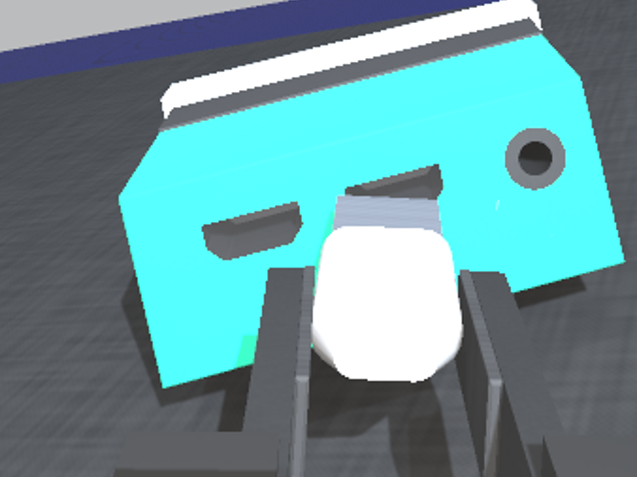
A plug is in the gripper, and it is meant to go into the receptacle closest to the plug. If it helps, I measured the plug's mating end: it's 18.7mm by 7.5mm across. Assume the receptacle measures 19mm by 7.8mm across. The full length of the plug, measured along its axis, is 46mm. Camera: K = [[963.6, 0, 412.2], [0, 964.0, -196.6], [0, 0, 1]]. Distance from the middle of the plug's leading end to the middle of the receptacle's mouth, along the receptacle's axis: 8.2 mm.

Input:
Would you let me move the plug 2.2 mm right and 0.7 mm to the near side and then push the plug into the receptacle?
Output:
No. Roll the plug 17 deg counterclockwise, as seen from its tail end. Then make that move, and guide it straight in.
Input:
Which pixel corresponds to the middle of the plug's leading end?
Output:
(386, 217)
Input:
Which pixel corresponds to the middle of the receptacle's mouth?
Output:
(396, 195)
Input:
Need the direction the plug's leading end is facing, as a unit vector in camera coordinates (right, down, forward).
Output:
[-0.03, 0.02, 1.00]
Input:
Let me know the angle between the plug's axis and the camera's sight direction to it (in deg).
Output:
22 deg
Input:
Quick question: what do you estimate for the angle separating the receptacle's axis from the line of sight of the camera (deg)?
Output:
21 deg
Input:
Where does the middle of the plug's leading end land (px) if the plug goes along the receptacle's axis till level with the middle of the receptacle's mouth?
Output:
(384, 200)
